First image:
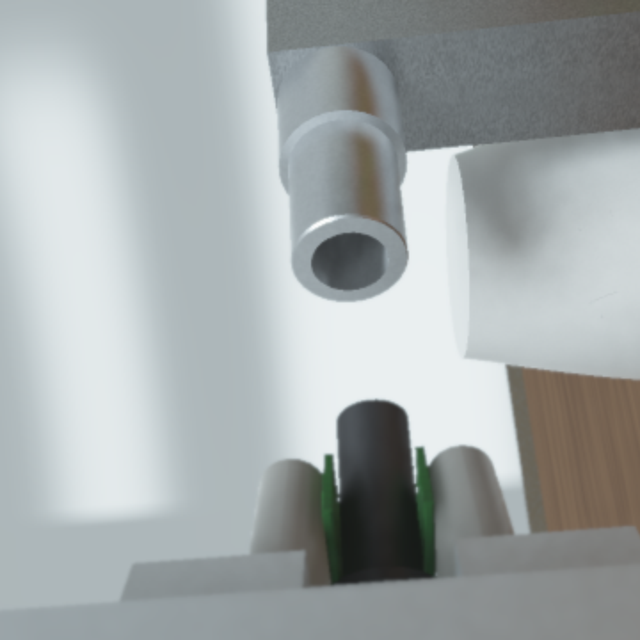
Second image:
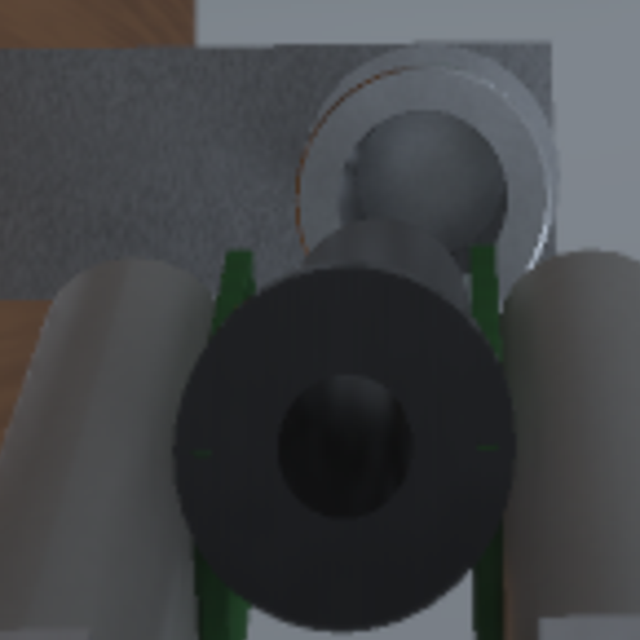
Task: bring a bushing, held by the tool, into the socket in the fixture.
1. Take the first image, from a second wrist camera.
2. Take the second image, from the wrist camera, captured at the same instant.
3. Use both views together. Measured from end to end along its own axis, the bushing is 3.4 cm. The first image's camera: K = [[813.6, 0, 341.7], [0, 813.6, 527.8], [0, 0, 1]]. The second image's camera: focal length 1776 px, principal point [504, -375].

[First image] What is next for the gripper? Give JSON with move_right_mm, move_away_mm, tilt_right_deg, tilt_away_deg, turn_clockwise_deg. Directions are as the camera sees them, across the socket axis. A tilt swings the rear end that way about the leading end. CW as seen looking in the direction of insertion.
{"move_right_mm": -1.8, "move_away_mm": 4.4, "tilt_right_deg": 0, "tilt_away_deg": 3, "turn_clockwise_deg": 0}
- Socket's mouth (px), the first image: [350, 262]
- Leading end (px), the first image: [372, 421]
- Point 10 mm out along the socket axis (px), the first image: [352, 301]
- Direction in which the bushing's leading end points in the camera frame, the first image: [-0.04, -0.87, 0.49]
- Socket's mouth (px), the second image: [422, 197]
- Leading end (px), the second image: [377, 314]
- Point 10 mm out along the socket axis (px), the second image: [419, 206]
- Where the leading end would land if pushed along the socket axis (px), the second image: [402, 249]
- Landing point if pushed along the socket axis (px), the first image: [358, 244]
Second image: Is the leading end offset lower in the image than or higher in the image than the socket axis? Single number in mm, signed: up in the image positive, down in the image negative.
-4
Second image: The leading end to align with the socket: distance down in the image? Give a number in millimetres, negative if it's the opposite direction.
-4
